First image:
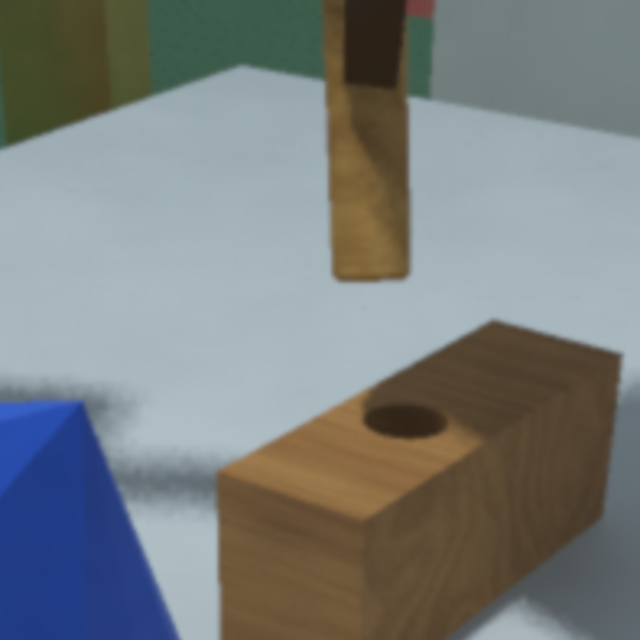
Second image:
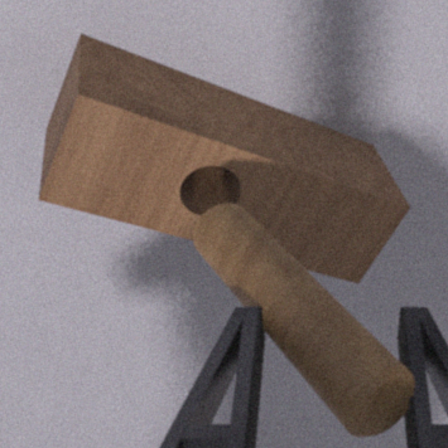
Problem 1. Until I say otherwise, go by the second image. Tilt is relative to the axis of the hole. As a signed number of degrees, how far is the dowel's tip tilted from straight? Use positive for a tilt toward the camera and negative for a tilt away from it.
-3.5°
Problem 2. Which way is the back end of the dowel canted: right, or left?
It's canted right.
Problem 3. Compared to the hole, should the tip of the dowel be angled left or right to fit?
Right.
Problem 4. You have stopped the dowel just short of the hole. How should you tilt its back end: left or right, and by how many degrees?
Left, 17.7°
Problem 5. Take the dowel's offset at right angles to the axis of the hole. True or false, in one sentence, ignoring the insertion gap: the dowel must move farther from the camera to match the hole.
True, it must move farther from the camera.
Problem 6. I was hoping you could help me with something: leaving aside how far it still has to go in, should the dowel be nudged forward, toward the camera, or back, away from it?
back
